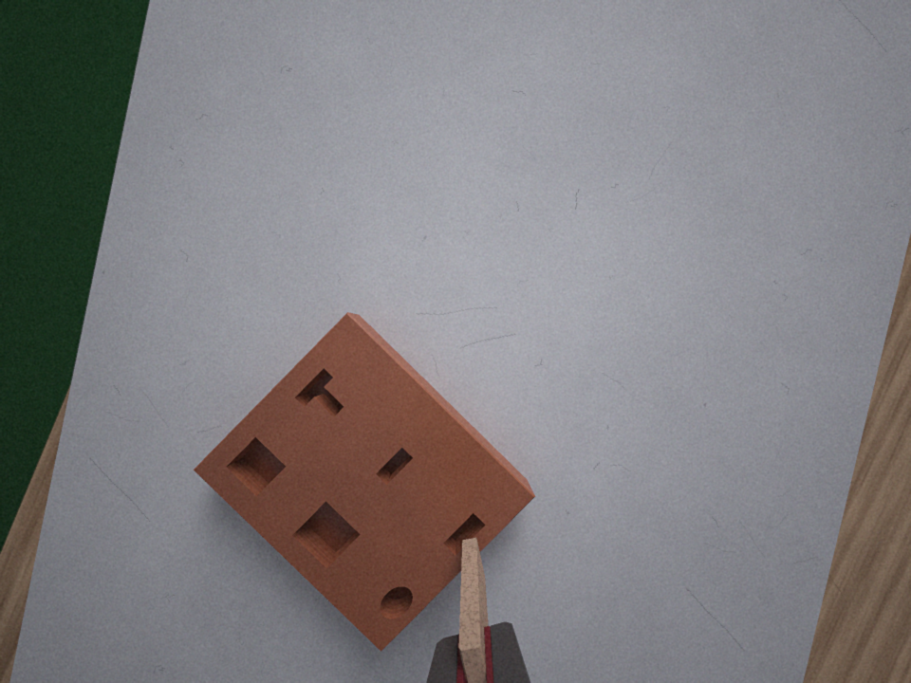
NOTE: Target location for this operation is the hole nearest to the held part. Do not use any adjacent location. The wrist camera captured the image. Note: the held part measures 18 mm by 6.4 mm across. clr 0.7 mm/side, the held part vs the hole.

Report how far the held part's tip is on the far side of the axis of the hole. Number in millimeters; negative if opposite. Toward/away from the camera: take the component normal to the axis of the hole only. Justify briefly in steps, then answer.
Leading end at (473, 557), hole at (464, 534)
Gap along the axis ≈ 0.4 mm
Pushed straight in, it lands at (473, 557)
Its miss has a component of 23.5 px further from the camera
Scale that way ≈ 2.2 px/mm
Offset = 23.5 / 2.2 = 10.7 mm
=> 10.7
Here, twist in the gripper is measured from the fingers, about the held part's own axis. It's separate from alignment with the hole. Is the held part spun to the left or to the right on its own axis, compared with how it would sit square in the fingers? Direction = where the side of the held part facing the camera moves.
Right
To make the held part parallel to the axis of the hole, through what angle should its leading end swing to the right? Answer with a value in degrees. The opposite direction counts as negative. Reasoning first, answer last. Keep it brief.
Leading end at (473, 557)
50 mm back along its center line: (476, 670)
If it were straight, that would be at (483, 672)
The difference has a component of 7.1 px to the left
At about 3.38 px/mm, that's 7.1 / 3.38 = 2.1 mm
Its rear end leans asin(2.1 / 50) = 2° that way, so its leading end points to the right
=> -2
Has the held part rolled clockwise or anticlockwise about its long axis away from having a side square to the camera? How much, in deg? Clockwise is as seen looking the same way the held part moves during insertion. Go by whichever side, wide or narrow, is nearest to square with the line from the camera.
Anticlockwise, 11°
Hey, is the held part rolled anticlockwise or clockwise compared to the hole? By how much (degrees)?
Anticlockwise, 57°
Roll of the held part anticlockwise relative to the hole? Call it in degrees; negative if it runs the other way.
57
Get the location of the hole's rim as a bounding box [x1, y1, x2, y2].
[443, 512, 485, 555]
